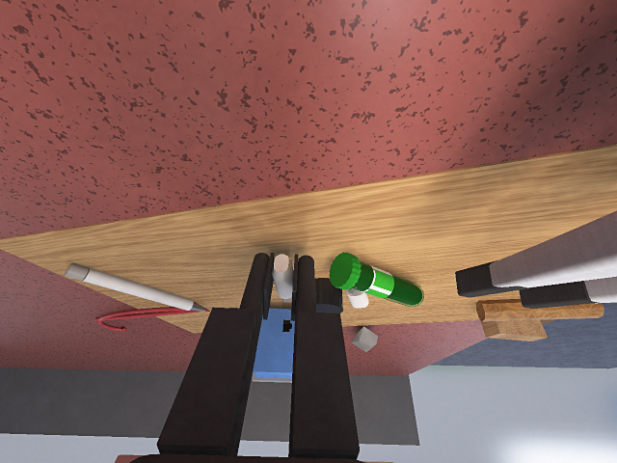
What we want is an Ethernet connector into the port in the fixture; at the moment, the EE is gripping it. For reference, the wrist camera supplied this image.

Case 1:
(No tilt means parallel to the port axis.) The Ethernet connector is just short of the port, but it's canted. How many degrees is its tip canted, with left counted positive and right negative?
-5°

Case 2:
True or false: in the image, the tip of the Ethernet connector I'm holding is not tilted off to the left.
True

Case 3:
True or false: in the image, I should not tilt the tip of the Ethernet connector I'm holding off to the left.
False
